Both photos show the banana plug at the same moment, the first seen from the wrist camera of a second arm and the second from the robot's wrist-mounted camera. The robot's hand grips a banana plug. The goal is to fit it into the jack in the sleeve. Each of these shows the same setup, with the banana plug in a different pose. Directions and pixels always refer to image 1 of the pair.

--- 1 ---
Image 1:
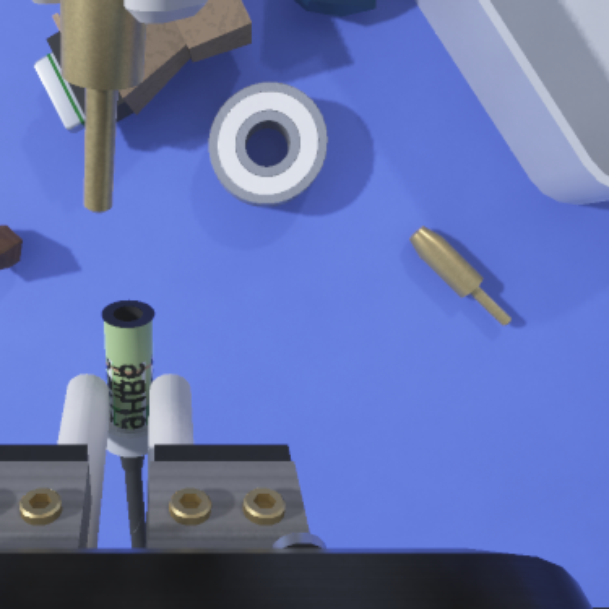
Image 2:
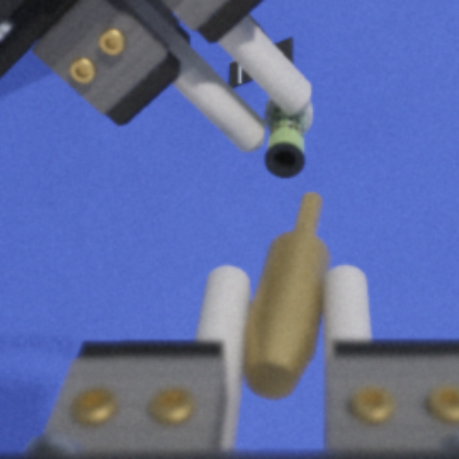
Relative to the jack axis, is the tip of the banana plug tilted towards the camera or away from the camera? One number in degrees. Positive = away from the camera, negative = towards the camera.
+4
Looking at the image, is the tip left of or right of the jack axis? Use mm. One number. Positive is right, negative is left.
-3.7
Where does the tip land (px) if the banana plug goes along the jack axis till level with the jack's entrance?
(102, 301)
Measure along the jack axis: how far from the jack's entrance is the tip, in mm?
14.8 mm

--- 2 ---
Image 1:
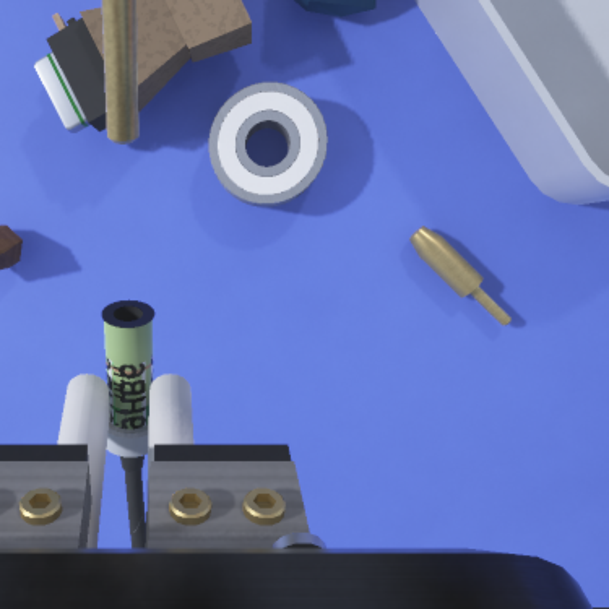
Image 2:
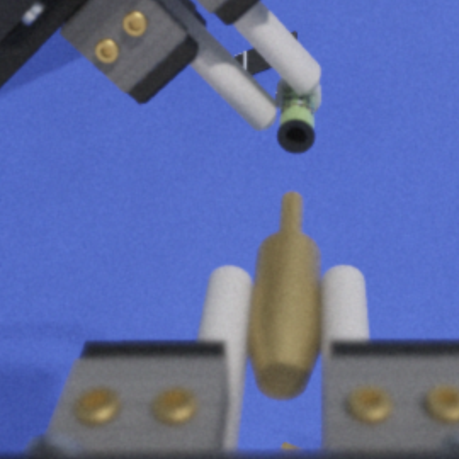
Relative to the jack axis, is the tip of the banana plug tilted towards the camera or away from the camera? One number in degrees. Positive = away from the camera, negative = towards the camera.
0
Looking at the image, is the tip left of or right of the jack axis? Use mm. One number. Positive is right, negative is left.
0.0
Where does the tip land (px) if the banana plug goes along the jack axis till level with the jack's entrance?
(128, 313)
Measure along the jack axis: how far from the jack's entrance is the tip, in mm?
25.4 mm

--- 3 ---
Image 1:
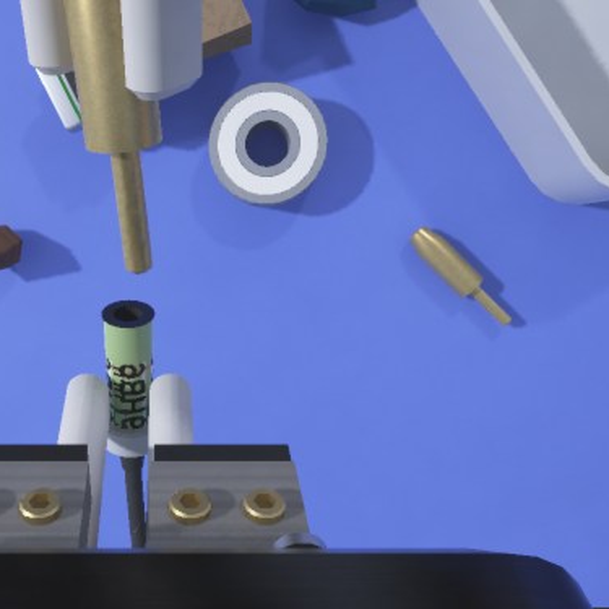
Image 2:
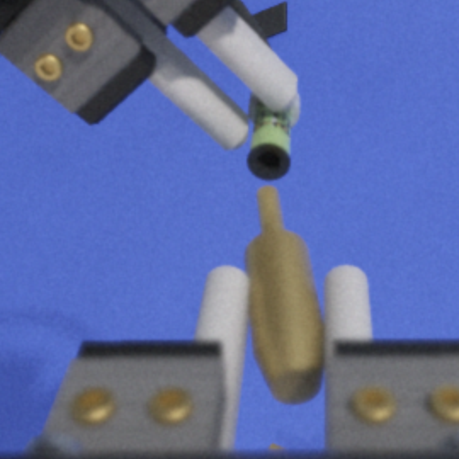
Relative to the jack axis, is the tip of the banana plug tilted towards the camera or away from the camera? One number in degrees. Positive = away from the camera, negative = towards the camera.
-5
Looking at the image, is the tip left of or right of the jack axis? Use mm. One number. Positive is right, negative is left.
+1.8
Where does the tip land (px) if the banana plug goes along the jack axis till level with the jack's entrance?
(140, 307)
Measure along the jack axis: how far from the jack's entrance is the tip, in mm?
6.1 mm

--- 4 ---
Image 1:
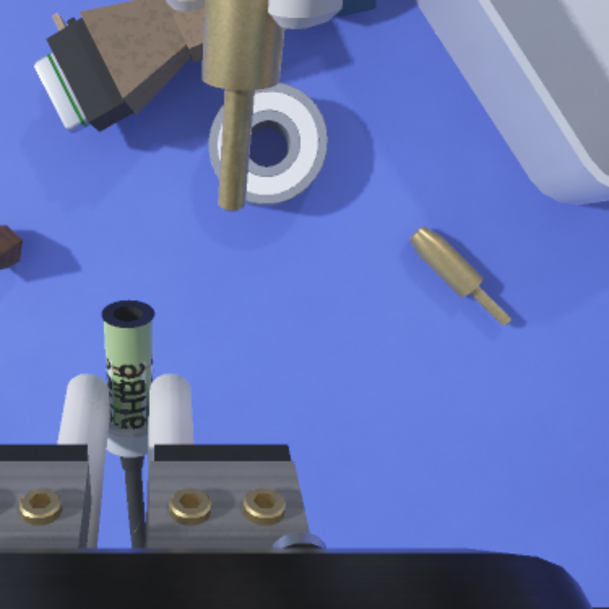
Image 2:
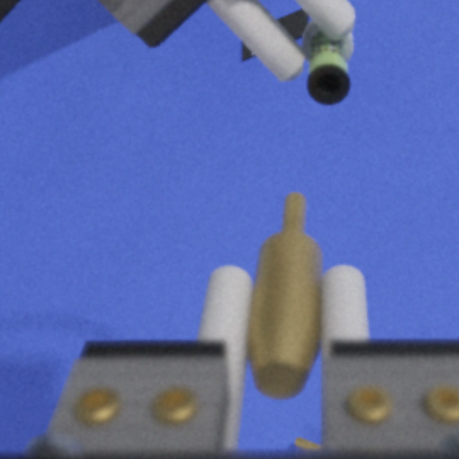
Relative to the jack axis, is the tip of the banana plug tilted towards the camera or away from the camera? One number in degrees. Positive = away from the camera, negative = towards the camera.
+1
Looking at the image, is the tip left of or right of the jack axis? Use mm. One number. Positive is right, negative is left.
+14.8
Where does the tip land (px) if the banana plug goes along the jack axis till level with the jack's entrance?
(226, 285)
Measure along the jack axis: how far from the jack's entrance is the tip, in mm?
12.9 mm

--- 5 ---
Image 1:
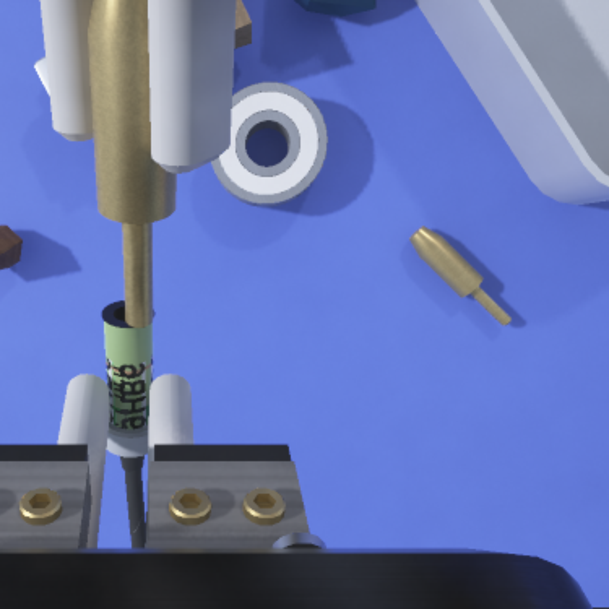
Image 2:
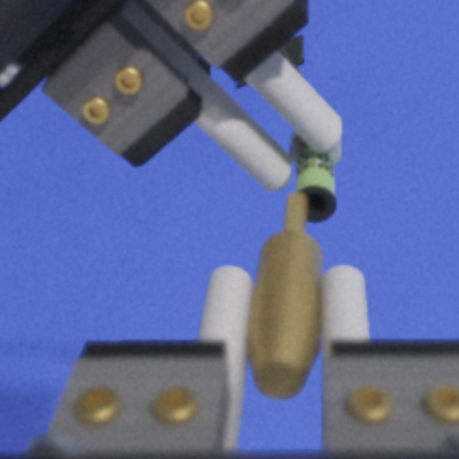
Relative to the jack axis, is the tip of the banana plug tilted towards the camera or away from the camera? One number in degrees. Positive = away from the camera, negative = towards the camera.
+2
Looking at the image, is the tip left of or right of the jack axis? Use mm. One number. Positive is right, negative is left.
+1.6
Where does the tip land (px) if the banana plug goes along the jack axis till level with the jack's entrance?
(139, 324)
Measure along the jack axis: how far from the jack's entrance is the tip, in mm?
0.2 mm
